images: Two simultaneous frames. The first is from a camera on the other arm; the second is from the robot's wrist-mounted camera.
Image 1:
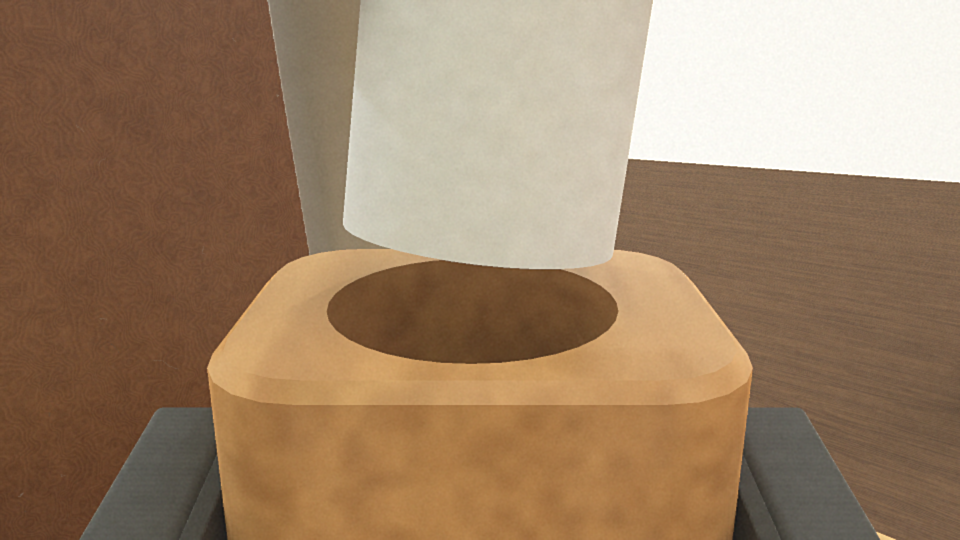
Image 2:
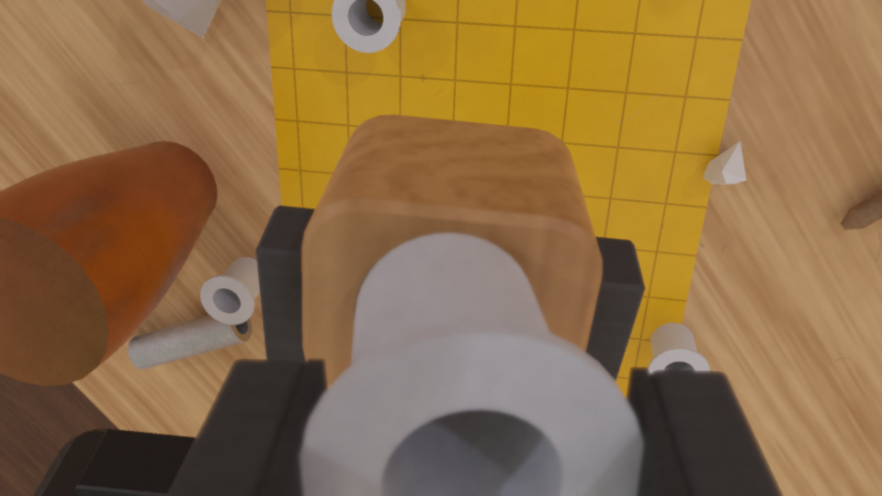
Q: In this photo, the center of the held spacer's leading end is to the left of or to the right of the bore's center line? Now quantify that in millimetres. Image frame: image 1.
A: right, 0.5 mm

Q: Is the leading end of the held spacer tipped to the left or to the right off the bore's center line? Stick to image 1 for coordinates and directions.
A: left

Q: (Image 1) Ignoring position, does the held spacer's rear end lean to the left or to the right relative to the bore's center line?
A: right

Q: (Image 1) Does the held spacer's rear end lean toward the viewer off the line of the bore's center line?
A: no

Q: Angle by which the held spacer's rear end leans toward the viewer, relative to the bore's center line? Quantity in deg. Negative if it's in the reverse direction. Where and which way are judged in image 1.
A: -5

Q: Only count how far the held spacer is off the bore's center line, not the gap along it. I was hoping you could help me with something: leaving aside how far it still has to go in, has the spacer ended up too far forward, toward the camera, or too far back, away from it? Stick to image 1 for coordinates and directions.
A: back
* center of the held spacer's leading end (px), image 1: (478, 235)
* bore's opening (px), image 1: (472, 302)
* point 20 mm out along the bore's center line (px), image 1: (471, 43)
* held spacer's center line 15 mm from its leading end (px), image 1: (500, 49)
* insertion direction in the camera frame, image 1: [0.00, 0.95, 0.32]
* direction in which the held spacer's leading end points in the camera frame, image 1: [-0.12, 0.97, 0.22]
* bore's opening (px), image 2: (441, 319)
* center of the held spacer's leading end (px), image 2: (445, 316)
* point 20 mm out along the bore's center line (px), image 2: (431, 423)
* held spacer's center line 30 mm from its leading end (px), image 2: (472, 483)
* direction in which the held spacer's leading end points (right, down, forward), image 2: [-0.07, -0.40, 0.92]
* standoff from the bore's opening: 4.6 mm
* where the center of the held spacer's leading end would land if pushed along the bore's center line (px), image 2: (447, 296)
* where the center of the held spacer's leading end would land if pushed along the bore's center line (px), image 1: (478, 287)
